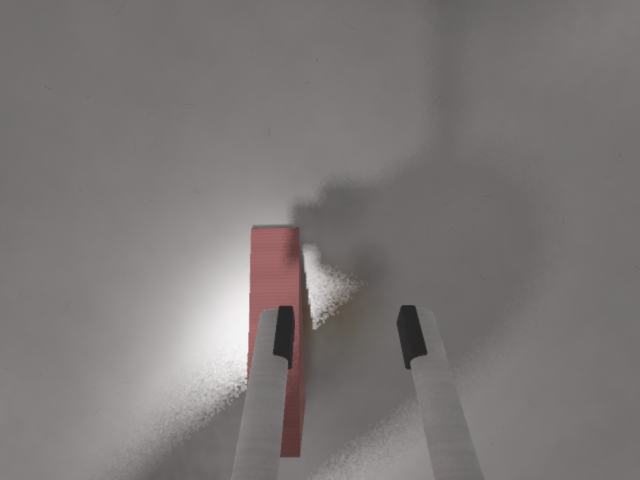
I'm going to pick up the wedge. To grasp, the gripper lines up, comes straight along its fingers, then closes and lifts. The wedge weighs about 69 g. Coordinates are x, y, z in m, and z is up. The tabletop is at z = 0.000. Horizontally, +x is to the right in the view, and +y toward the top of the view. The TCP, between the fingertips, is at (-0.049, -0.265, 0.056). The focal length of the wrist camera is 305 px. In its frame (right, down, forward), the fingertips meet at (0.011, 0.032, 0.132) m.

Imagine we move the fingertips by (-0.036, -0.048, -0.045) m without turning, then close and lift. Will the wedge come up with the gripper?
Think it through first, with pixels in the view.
Open fingertips: (244, 360) and (318, 360)
Their height above the table: 0.011 m
Way in: clear.
The fingers overlap it by 0.041 m from their tips.
Width at the pads: 0.028 m
Once gripped, the pads press on it head-on.
Weight: about 69 g
Center of mass: (277, 355)
The pads can hold that.
Answer: Yes

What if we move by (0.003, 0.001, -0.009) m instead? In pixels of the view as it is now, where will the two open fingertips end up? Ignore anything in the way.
(303, 303) and (401, 303)

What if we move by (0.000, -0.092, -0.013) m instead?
(299, 471) and (385, 472)

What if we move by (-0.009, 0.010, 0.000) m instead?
(274, 291) and (379, 291)

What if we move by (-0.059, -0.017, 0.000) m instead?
(163, 348) and (264, 348)
